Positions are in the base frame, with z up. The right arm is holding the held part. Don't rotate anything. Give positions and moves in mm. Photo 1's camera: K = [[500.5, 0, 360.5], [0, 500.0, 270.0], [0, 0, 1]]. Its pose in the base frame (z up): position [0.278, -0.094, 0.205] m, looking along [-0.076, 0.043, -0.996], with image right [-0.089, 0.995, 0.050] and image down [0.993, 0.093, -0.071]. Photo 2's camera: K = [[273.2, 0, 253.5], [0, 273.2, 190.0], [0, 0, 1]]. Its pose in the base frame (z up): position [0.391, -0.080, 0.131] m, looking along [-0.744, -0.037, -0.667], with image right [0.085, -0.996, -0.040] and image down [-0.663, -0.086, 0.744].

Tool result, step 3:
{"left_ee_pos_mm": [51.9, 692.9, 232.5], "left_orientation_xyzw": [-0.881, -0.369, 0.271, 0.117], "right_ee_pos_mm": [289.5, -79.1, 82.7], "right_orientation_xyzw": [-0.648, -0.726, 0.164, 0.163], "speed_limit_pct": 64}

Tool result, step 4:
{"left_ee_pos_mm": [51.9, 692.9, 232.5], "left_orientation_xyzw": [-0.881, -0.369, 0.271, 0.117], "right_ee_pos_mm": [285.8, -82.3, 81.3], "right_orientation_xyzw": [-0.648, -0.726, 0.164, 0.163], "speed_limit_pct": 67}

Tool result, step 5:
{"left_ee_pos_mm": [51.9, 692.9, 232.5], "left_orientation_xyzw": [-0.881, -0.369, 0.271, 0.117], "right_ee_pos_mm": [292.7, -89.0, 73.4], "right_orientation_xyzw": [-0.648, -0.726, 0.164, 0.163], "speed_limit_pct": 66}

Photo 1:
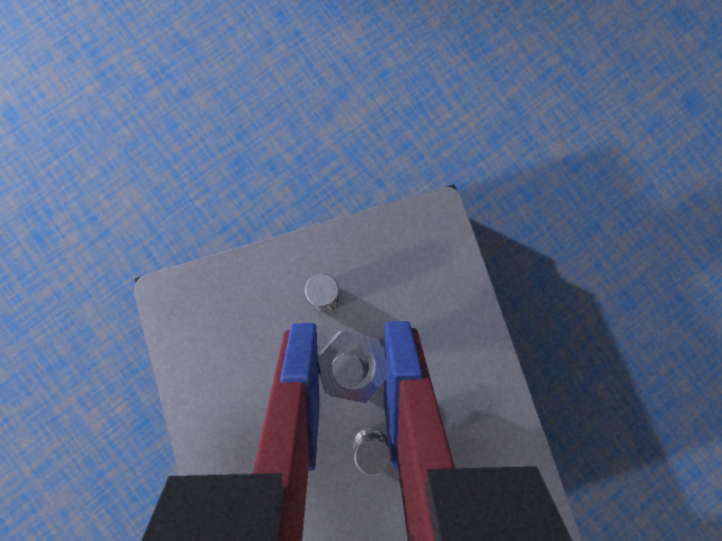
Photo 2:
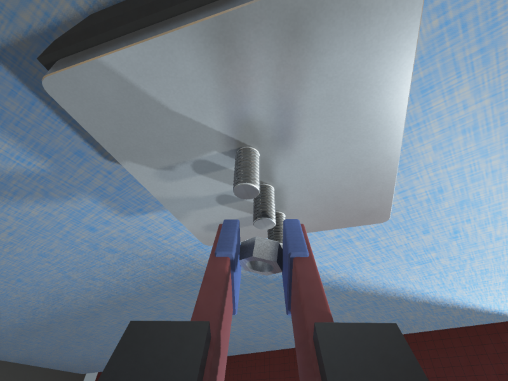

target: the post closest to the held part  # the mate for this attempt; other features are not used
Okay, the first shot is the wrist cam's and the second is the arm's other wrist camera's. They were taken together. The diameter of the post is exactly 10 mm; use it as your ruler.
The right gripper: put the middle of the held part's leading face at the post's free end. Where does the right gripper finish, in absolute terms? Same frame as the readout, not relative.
[295.4, -89.2, 64.2]
